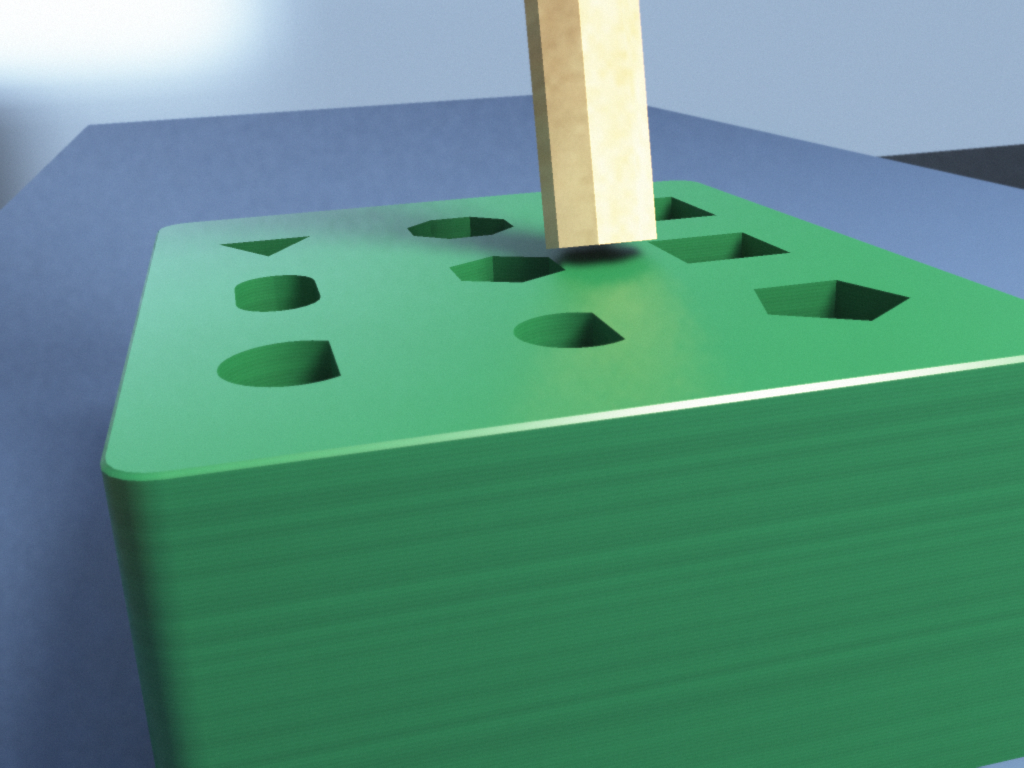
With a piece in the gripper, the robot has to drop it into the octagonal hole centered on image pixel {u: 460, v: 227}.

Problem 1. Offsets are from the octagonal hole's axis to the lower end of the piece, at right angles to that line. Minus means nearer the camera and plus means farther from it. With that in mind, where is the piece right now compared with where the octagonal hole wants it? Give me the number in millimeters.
-31.8 mm
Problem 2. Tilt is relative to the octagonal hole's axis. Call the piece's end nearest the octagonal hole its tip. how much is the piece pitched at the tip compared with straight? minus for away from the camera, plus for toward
+12.5°
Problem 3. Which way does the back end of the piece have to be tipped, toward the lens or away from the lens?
Toward the lens
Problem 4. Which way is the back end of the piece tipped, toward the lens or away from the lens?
Away from the lens
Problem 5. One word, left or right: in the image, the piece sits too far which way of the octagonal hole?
right
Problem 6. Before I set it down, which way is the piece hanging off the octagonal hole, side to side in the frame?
Right
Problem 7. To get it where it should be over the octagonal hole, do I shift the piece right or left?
left
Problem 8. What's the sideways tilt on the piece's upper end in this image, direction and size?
Left, 3.0°
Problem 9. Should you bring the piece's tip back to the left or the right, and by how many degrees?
The left, 3.0°
